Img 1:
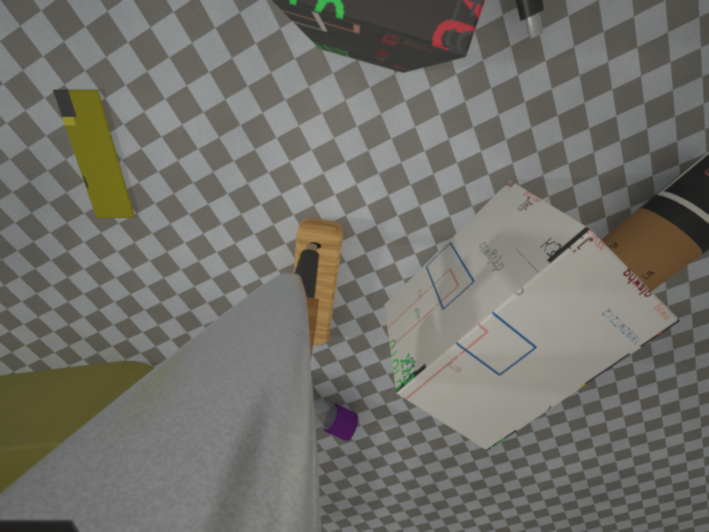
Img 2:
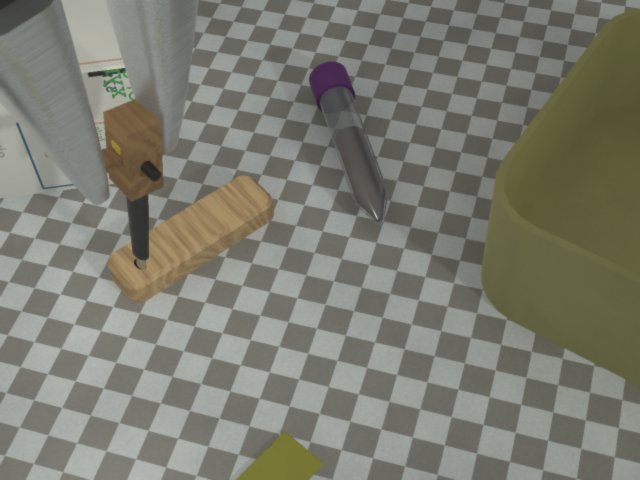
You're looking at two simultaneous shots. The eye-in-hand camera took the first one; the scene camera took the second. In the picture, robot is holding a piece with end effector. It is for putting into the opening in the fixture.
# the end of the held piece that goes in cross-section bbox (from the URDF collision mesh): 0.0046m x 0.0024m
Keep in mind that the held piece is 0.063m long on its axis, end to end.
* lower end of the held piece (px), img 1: x=311, y=245
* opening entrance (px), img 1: x=314, y=245
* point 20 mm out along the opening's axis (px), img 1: x=309, y=268
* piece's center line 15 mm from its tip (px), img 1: x=307, y=267
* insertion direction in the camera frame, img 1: [0.00, -0.45, 0.89]
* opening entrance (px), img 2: x=139, y=264
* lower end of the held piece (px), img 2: x=141, y=265
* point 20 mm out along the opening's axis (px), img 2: x=127, y=226
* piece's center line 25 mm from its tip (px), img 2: x=138, y=211
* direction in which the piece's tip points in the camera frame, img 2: [-0.09, 0.69, 0.72]
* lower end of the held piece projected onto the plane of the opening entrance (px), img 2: x=141, y=266
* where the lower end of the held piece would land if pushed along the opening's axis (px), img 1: x=312, y=245

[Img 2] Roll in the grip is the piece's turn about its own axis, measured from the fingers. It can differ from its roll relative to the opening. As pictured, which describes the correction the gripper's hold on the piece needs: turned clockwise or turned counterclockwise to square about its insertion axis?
It needs to be turned counterclockwise.

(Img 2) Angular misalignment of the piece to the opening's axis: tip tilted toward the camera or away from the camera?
toward

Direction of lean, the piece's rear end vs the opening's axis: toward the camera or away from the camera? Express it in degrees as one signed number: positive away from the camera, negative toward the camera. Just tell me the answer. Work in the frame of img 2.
3

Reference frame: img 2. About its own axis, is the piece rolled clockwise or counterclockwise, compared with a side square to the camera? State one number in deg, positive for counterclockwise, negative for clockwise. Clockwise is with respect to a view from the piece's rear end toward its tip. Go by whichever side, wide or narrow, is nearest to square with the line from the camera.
30

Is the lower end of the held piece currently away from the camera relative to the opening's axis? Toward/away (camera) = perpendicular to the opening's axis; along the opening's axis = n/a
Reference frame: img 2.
no

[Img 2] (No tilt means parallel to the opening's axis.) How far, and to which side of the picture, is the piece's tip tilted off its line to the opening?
9° to the left

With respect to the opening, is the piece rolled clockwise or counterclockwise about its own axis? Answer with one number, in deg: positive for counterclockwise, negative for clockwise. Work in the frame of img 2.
0
